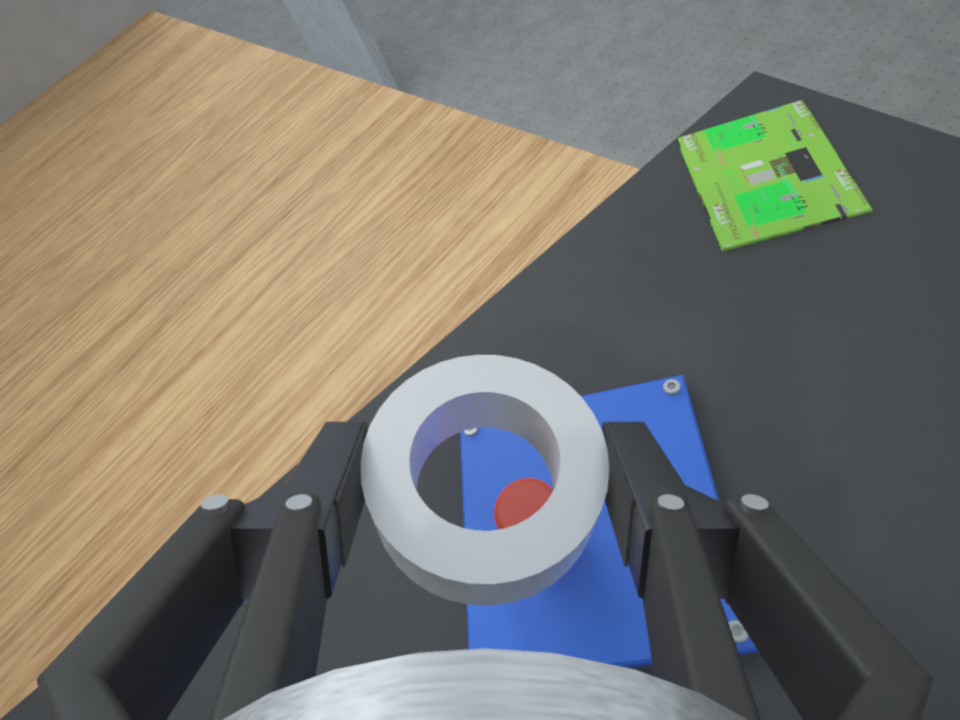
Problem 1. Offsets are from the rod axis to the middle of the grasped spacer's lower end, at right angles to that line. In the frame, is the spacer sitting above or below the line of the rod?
Below
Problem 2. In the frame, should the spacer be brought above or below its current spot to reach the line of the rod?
Above
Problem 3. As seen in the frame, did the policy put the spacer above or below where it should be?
Below
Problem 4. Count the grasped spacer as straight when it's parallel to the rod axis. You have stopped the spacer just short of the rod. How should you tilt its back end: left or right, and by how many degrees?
Left, 18°
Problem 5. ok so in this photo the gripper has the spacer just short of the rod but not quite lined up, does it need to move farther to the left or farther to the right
farther to the left
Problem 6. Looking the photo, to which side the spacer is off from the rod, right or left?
Right
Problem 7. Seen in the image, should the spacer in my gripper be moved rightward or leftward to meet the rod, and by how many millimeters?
Leftward, 2.7 mm
